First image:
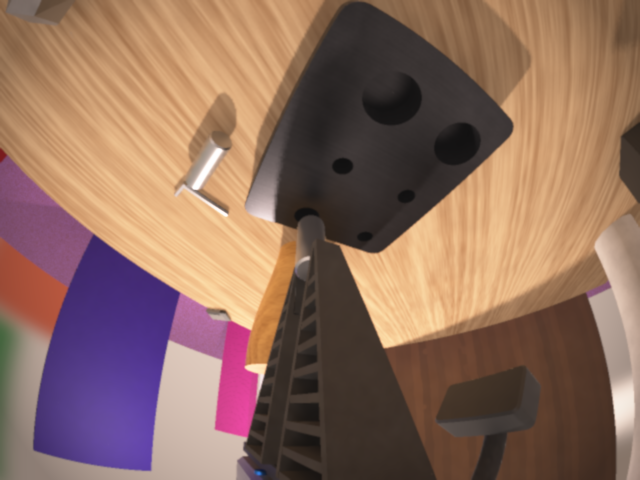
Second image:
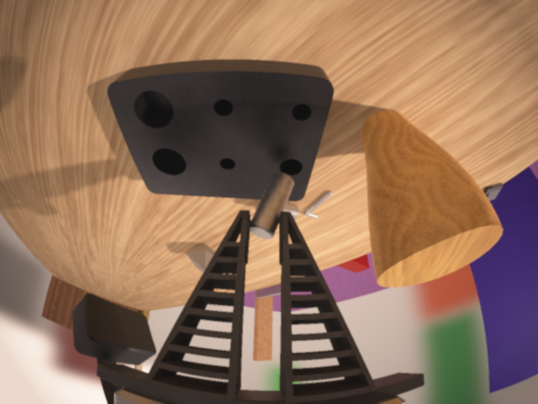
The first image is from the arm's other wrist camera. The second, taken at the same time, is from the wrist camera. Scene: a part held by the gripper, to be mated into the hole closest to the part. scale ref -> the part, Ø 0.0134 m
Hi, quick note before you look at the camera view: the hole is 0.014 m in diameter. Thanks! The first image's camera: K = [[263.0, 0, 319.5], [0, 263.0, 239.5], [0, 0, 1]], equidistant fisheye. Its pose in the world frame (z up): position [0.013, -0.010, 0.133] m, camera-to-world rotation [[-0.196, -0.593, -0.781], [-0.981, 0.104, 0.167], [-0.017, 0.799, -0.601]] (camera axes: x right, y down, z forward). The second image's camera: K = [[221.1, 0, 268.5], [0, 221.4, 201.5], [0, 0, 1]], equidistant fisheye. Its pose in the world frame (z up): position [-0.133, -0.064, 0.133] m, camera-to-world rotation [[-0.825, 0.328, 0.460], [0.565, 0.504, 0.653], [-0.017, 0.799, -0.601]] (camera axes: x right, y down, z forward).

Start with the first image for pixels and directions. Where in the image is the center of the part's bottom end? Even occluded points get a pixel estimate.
(311, 226)

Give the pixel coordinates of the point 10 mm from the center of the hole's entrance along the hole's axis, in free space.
(305, 230)

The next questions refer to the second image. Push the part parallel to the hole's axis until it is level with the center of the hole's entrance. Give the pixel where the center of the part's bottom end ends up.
(282, 166)

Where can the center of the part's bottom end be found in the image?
(283, 179)

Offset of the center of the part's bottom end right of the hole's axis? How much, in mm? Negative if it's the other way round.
-5.0

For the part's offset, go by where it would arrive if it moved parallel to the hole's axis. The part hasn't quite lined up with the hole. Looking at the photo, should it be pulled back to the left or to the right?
It should be pulled back to the right.

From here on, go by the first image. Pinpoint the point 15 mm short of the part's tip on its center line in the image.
(311, 242)

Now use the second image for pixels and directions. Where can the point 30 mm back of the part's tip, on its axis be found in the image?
(264, 224)

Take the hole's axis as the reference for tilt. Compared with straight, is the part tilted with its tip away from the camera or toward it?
It's tilted with its tip toward the camera.

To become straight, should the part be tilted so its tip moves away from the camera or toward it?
It should be tilted so its tip moves away from the camera.

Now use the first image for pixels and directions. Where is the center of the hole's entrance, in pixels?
(306, 216)

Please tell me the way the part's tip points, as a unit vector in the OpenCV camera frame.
[-0.03, -0.54, 0.84]

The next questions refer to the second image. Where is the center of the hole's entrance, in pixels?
(291, 167)

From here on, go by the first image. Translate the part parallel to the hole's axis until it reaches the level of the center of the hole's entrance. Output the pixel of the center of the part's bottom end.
(311, 210)

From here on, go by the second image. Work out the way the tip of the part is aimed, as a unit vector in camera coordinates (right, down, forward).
[0.35, -0.80, 0.49]

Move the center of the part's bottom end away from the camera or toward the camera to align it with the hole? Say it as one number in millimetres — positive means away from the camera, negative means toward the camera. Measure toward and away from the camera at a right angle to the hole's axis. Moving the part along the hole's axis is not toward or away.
1.4

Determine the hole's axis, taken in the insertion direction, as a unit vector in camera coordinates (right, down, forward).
[0.02, -0.80, 0.60]

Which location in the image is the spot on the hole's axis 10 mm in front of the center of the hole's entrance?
(292, 179)

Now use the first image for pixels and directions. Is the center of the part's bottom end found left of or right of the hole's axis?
Right

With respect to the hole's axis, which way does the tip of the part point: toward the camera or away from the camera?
Away

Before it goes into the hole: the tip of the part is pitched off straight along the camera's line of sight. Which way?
Away from the lens
